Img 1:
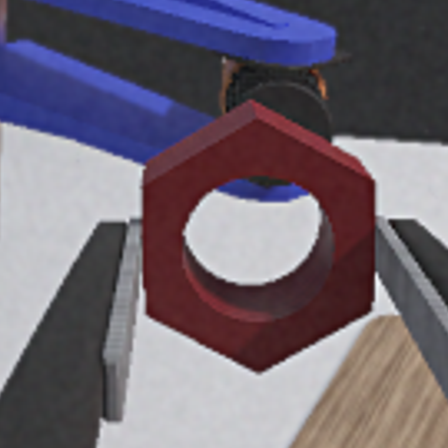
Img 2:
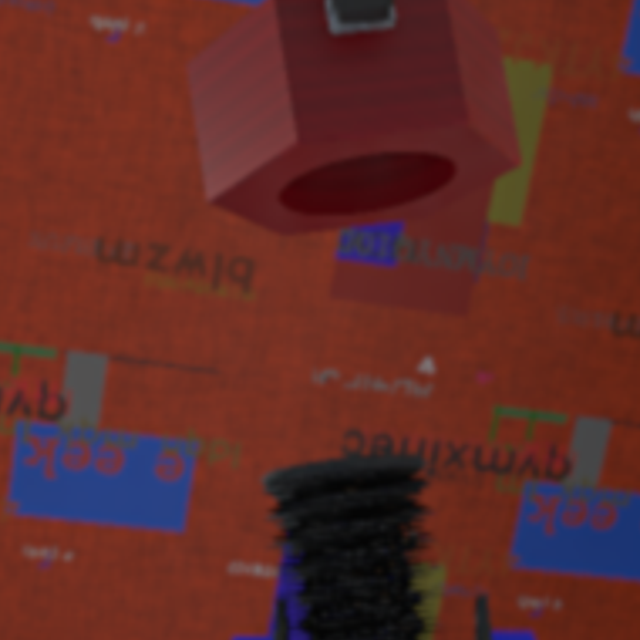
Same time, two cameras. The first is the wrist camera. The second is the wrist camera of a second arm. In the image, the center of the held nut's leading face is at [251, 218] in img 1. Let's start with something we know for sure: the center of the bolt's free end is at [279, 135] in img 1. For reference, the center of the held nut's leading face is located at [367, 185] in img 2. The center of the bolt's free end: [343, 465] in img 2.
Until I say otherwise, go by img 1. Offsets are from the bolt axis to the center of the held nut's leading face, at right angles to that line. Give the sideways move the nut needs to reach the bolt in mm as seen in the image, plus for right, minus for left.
+4.2 mm
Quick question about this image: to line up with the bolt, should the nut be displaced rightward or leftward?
It should be displaced rightward.
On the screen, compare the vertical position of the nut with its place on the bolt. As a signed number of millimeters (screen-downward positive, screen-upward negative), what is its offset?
+5.0 mm
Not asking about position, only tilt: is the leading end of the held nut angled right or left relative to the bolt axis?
left
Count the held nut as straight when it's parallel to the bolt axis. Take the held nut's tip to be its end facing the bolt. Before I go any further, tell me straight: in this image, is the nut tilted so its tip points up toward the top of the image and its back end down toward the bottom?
No
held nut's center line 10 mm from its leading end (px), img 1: [256, 241]
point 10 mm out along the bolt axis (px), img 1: [282, 151]
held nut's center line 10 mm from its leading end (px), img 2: [350, 83]
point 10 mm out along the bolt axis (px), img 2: [330, 359]
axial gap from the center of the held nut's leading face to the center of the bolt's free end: 25.1 mm
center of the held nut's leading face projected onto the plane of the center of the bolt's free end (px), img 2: [402, 453]
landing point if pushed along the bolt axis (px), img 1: [248, 168]
